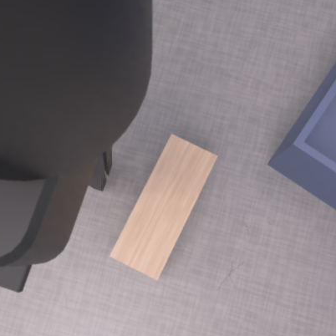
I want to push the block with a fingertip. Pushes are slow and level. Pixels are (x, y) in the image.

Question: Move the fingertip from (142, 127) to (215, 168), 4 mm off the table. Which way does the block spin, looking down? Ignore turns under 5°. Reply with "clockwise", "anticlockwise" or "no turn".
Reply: clockwise
